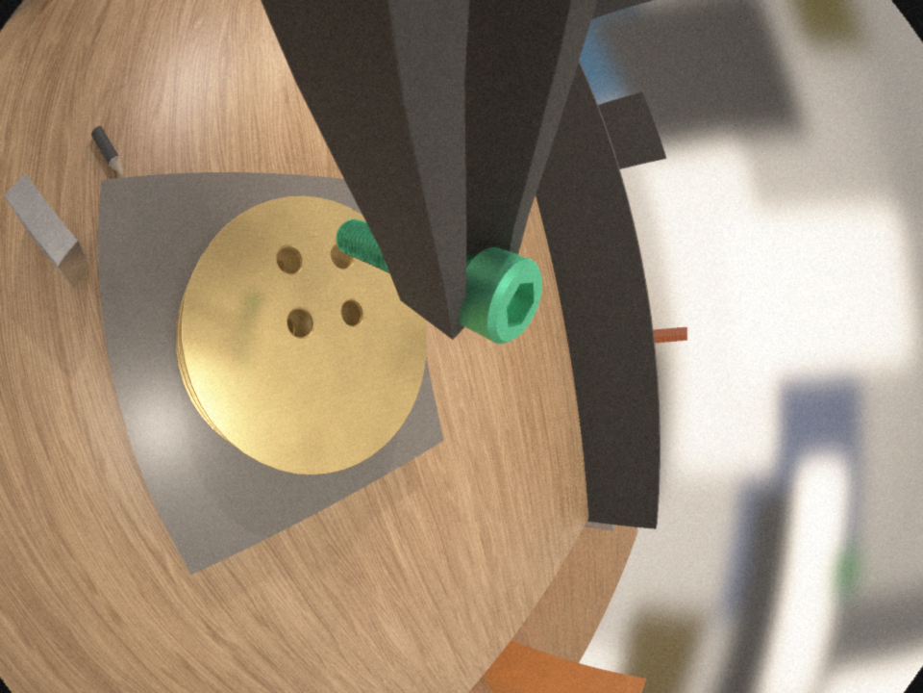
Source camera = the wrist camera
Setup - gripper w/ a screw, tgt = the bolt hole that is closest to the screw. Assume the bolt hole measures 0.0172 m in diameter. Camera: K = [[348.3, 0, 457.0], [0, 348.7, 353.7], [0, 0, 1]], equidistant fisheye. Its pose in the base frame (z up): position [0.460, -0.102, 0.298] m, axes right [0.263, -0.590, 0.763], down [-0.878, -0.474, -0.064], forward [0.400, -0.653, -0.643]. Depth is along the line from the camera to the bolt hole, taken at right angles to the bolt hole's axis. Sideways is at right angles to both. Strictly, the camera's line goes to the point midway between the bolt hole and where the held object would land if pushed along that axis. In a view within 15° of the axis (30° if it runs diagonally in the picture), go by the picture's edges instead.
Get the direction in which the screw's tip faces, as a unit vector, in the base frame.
[0.40, 0.29, -0.87]
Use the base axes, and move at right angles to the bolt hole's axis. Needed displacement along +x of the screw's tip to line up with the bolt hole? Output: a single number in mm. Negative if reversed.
9
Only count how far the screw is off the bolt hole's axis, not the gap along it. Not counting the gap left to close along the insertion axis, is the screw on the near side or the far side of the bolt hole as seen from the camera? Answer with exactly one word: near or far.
near
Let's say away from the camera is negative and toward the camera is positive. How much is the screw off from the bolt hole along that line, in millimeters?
+7 mm
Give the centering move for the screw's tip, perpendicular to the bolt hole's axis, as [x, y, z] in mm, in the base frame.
[9.3, 3.8, 0.0]
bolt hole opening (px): (290, 259)
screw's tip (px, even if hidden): (351, 236)
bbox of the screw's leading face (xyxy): [336, 219, 365, 252]
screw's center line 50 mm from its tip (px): (430, 266)
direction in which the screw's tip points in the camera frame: [-0.73, -0.43, 0.53]
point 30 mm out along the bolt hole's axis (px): (312, 243)
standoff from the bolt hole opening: 70 mm
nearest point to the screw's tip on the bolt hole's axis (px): (354, 215)
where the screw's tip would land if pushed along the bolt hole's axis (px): (287, 275)
